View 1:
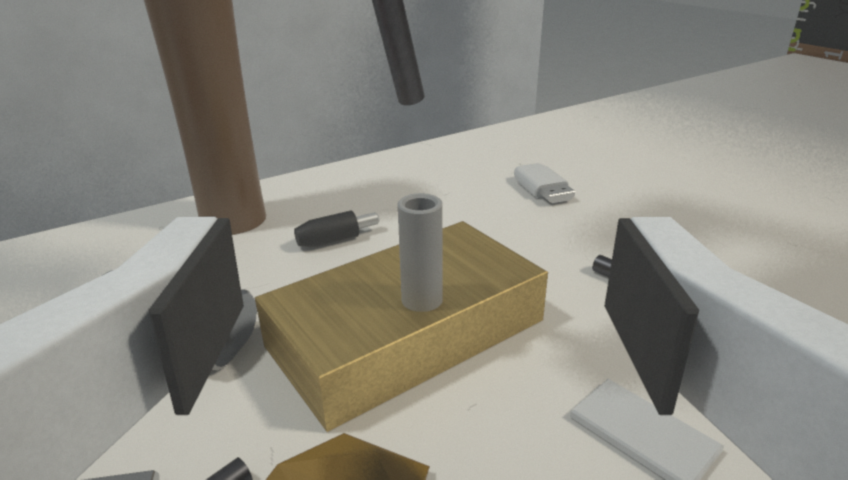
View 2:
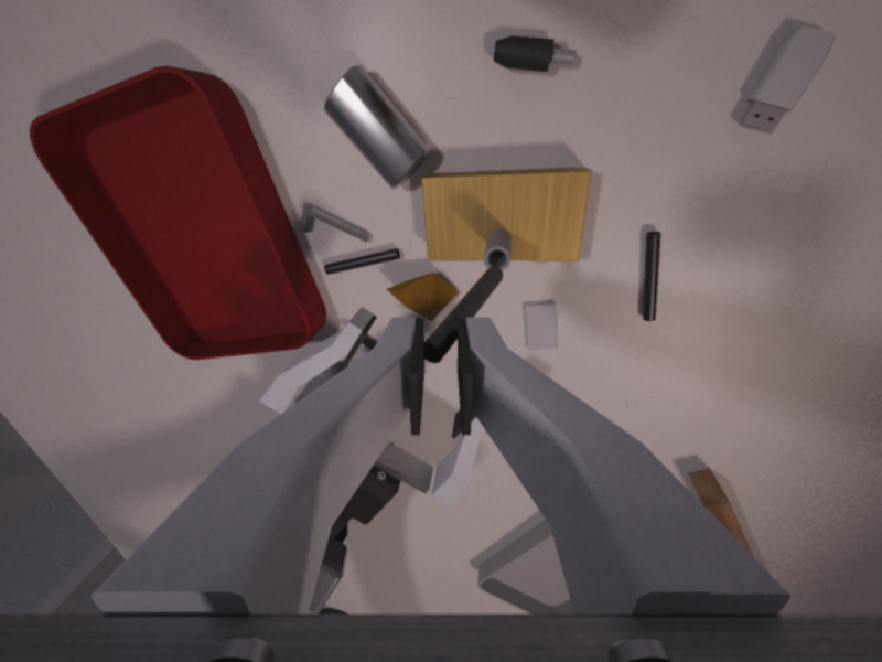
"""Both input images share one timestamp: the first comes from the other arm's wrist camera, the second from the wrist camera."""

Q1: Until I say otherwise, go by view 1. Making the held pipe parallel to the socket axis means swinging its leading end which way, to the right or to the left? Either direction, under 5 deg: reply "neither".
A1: Left
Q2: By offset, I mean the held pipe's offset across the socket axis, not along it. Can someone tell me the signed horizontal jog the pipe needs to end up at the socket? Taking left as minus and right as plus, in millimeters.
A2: +1.6 mm
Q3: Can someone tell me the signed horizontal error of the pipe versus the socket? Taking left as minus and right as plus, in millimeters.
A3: -1.6 mm
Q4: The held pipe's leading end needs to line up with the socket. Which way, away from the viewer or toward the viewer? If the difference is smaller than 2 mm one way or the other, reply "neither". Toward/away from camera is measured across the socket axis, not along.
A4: Toward
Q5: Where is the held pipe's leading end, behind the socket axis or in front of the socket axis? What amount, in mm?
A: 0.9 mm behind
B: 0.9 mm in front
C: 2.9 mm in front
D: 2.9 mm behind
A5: D
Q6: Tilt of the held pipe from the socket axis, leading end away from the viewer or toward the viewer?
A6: Away
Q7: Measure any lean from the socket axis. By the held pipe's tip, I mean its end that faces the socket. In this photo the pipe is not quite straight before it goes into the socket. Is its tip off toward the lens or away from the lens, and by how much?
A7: Away from the lens, 13°
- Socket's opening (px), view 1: (420, 202)
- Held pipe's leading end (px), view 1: (411, 98)
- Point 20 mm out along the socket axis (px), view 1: (418, 133)
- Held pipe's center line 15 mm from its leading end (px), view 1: (398, 43)
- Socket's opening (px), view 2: (497, 259)
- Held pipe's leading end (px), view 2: (494, 274)
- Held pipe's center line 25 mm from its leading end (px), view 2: (469, 305)
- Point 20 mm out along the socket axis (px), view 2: (494, 275)
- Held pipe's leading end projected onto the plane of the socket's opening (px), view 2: (497, 252)
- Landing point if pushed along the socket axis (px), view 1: (414, 197)
